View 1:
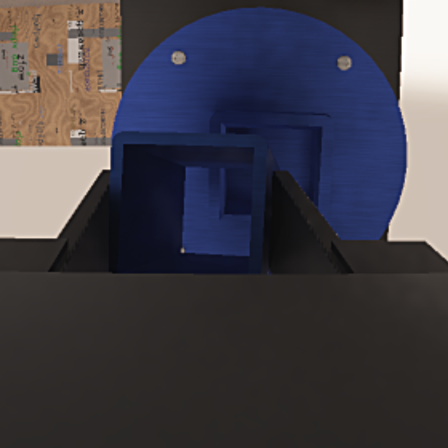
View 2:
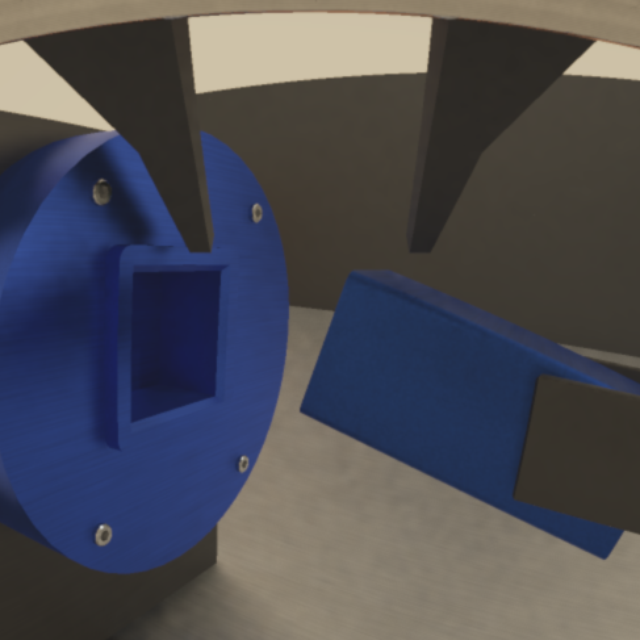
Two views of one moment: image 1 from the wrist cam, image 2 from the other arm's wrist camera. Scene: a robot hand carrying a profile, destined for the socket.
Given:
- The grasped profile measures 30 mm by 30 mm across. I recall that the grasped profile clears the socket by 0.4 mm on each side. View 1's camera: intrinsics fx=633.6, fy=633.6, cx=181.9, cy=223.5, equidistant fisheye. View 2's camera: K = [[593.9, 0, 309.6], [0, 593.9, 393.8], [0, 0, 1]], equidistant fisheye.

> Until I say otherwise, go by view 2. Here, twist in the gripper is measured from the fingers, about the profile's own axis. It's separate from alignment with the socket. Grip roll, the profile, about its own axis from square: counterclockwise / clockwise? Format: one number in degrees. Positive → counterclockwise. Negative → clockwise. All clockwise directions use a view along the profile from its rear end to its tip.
-2
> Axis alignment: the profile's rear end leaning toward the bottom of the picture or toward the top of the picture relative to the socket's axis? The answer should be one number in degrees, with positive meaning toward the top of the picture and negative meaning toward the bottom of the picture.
-15
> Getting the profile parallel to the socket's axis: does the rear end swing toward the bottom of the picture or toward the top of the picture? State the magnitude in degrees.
15 degrees up
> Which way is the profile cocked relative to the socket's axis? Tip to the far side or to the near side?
Near side
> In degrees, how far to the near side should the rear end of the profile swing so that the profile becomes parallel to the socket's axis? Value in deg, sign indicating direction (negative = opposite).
7
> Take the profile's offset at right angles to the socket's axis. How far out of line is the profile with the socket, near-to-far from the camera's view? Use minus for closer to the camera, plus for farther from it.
+12.2 mm
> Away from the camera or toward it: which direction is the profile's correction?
Toward the camera.
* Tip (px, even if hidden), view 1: (226, 211)
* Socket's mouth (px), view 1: (270, 174)
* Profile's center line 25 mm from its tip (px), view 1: (214, 211)
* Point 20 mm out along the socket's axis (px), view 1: (271, 188)
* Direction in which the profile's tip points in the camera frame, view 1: [0.19, -0.02, 0.98]
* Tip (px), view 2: (347, 336)
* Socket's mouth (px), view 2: (183, 341)
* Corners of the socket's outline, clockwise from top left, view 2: (138, 272), (226, 271), (220, 397), (136, 424)
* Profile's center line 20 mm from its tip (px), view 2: (434, 375)
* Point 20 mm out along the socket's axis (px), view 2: (261, 353)
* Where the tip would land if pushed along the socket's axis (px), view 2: (218, 319)
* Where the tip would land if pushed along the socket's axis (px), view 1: (231, 184)
